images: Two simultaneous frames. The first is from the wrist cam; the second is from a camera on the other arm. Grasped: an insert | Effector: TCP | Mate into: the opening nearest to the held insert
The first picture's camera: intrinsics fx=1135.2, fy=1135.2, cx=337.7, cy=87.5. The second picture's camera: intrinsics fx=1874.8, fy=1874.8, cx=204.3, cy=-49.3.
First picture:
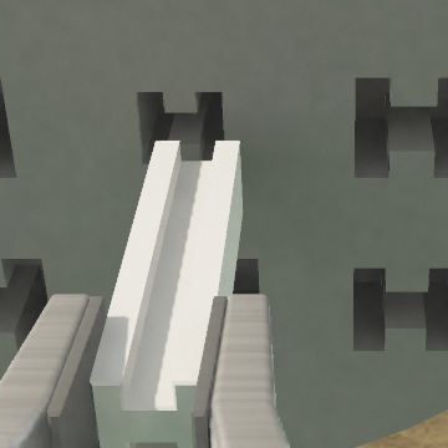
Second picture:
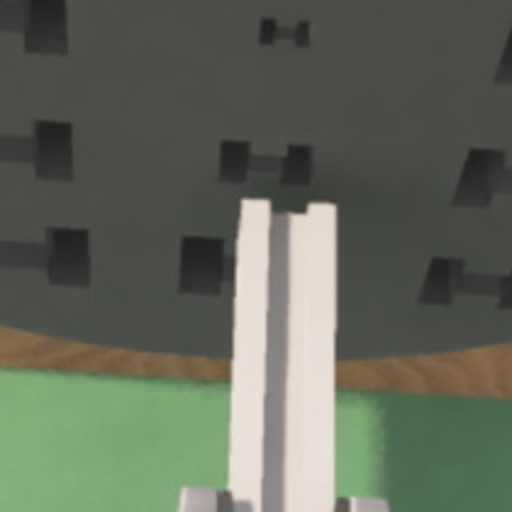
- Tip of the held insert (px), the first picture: (200, 175)
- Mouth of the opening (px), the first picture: (181, 129)
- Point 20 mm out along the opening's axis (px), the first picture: (166, 195)
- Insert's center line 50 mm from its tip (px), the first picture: (159, 382)
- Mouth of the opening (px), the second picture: (266, 165)
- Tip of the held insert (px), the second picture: (285, 221)
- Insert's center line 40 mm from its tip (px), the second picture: (279, 481)
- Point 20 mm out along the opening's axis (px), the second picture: (261, 288)
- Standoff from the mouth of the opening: 7 mm
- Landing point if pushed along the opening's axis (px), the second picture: (287, 181)
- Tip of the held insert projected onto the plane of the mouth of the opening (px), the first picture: (204, 154)

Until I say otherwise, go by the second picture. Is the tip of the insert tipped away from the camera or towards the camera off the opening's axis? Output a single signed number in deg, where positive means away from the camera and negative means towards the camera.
1

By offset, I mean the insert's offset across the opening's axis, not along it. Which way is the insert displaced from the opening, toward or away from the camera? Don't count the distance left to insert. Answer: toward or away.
away

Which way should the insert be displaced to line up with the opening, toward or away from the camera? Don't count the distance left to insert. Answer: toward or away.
toward
